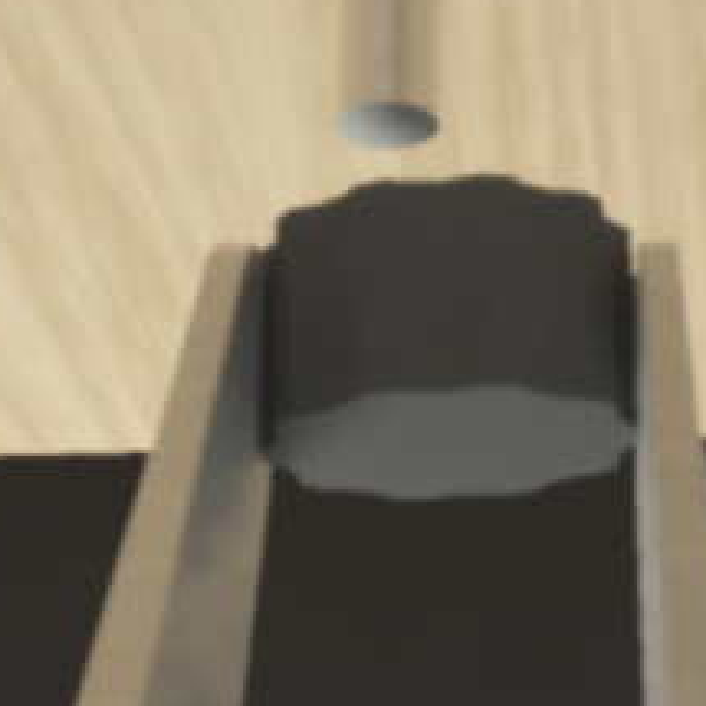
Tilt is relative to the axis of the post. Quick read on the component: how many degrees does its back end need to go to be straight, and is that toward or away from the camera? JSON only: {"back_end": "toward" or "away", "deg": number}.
{"back_end": "toward", "deg": 3}
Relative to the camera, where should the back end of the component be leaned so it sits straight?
Toward the camera
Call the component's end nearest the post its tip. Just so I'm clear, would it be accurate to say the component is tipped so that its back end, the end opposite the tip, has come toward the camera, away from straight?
No
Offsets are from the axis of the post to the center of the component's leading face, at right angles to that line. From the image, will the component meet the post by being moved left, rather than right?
Yes
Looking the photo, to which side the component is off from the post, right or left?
Right
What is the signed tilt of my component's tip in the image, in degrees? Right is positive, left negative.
-2°
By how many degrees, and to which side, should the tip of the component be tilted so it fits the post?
2° to the right
